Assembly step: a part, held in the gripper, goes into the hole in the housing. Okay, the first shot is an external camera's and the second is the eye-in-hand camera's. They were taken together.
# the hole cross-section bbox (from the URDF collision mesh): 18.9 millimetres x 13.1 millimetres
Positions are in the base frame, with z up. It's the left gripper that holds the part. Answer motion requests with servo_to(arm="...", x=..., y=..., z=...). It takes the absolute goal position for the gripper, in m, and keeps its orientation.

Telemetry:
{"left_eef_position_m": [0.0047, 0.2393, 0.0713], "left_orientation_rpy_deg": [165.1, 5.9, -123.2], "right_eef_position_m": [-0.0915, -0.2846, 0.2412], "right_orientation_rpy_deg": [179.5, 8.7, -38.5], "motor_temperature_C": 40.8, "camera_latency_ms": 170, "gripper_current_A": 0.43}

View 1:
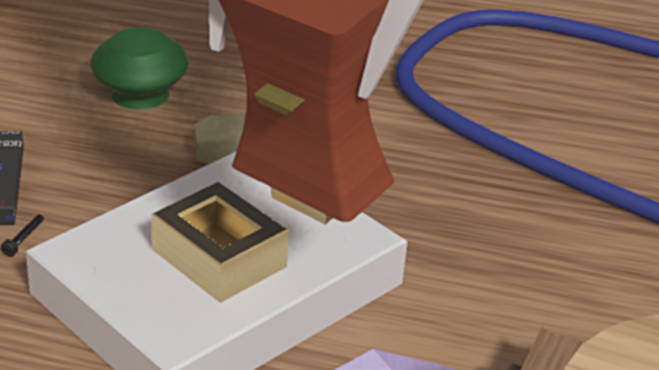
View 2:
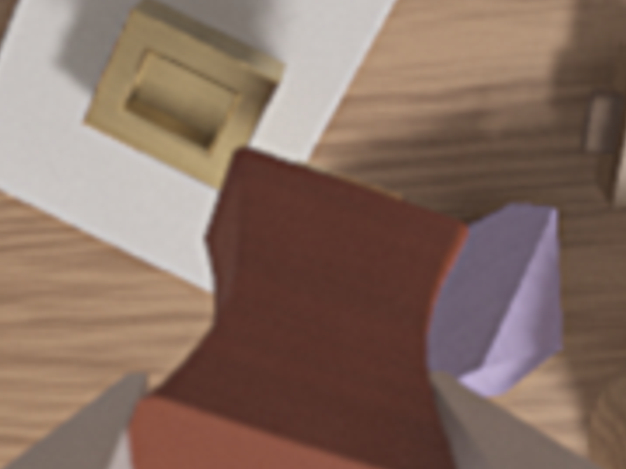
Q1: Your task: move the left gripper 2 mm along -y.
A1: servo_to(arm="left", x=0.0047, y=0.2373, z=0.0713)
